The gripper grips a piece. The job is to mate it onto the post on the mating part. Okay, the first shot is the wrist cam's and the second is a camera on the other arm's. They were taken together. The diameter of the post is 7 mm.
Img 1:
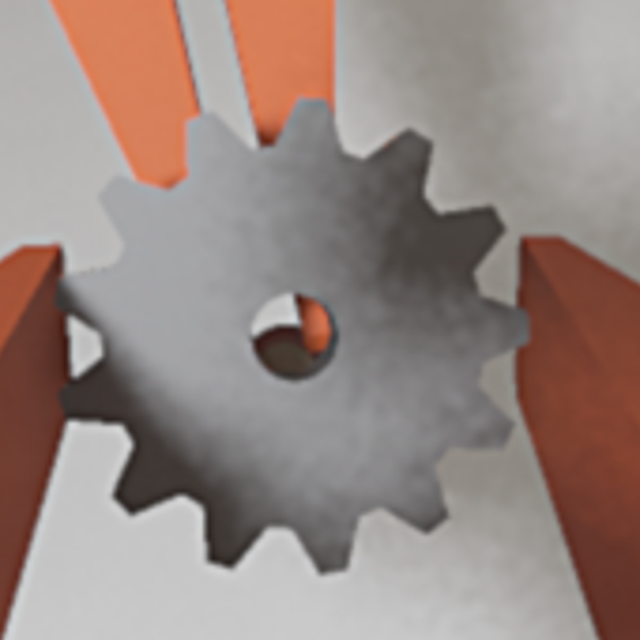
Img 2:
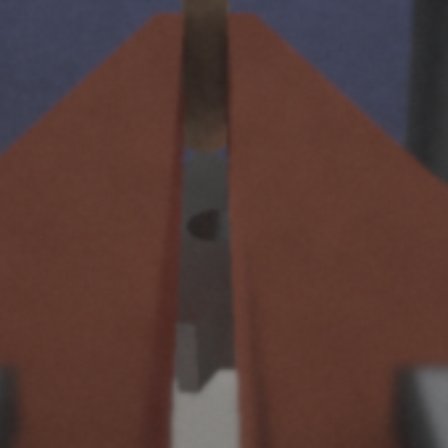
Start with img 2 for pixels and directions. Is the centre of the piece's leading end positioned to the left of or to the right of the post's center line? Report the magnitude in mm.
Right, 1.4 mm
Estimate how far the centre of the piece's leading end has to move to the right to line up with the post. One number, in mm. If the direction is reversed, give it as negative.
-1.4
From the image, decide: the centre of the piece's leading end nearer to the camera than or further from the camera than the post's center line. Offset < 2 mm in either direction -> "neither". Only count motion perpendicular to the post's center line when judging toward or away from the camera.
Nearer
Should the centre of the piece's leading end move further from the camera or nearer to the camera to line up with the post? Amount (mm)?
Further, 4.4 mm
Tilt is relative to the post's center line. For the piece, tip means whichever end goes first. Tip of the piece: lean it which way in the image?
Right
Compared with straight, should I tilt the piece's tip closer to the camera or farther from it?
Farther from the camera.
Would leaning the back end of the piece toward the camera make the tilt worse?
No
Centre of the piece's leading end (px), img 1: x=288, y=330
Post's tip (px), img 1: x=285, y=373
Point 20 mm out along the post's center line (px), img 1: x=284, y=375
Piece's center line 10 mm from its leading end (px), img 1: x=293, y=336
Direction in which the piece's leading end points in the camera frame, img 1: [-0.09, -0.02, 1.00]
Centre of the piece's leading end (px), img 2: x=214, y=225
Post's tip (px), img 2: x=205, y=142
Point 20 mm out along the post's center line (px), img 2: x=205, y=257
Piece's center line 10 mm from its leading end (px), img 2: x=216, y=279
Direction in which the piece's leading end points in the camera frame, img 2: [-0.04, -0.92, -0.38]
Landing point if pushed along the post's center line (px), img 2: x=214, y=154
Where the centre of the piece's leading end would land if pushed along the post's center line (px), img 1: x=288, y=332
